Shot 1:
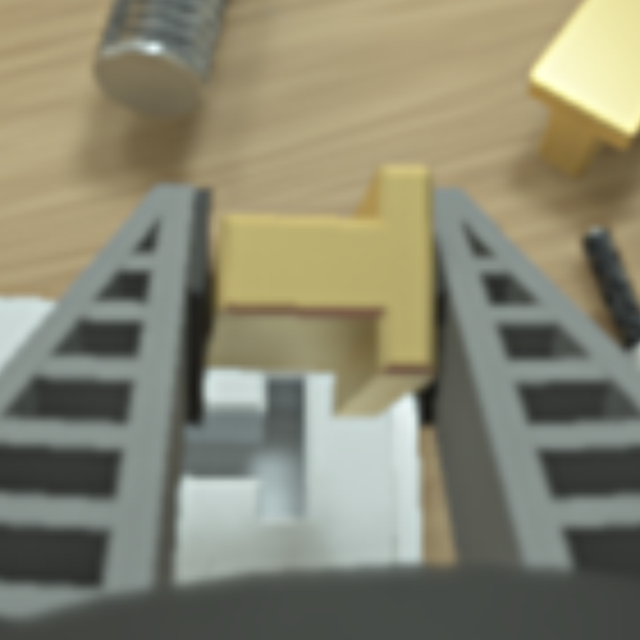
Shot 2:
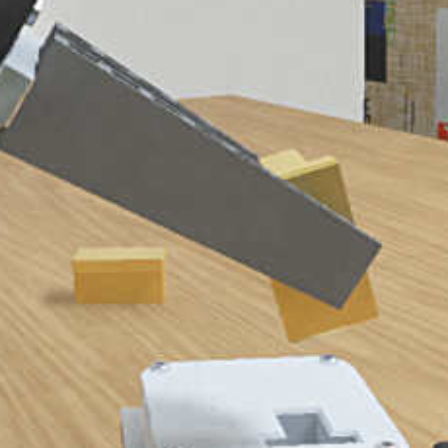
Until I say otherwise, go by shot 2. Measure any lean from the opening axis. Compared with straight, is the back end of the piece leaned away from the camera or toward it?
Toward the camera

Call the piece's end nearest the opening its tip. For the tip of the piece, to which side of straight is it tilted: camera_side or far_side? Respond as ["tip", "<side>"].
["tip", "far_side"]

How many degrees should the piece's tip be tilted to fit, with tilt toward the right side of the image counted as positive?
-14°

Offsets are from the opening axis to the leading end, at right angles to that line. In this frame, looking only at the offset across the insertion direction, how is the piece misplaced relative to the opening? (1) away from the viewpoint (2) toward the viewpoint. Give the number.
2

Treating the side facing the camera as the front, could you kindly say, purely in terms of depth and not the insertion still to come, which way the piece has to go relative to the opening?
Toward the back

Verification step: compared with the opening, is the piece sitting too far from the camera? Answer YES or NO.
NO

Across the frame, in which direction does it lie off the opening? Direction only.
right
